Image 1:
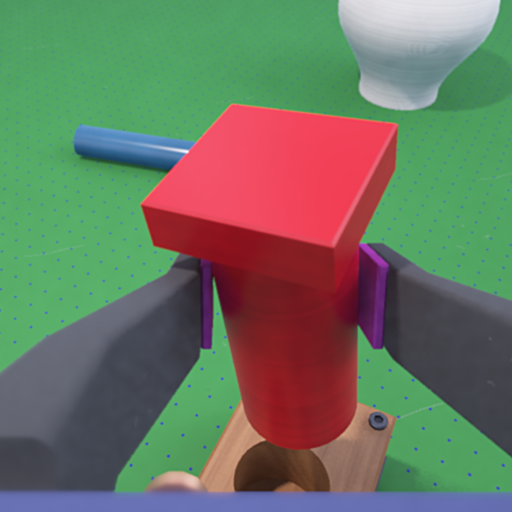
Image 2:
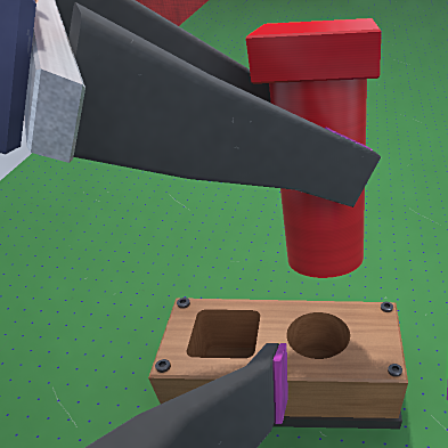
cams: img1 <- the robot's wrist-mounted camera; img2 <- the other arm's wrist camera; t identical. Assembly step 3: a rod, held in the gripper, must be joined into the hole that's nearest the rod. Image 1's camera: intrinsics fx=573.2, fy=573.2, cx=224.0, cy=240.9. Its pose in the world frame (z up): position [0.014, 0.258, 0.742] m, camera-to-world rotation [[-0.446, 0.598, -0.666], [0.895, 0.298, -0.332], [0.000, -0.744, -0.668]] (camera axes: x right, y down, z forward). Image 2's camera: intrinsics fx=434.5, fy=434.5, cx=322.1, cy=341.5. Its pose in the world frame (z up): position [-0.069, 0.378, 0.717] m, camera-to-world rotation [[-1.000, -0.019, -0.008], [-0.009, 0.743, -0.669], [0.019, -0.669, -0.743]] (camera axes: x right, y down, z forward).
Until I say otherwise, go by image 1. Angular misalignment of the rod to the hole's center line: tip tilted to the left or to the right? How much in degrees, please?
Right, 8°
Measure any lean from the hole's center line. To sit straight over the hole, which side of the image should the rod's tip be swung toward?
Left
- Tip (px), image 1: (299, 396)
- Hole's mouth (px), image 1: (281, 482)
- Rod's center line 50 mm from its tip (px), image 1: (284, 260)
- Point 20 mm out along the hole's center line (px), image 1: (286, 451)
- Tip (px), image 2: (325, 257)
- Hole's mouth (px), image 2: (318, 334)
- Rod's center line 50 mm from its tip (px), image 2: (319, 120)
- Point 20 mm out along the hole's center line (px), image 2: (319, 303)
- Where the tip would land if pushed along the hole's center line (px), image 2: (323, 335)
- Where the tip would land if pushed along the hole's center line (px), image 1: (286, 477)
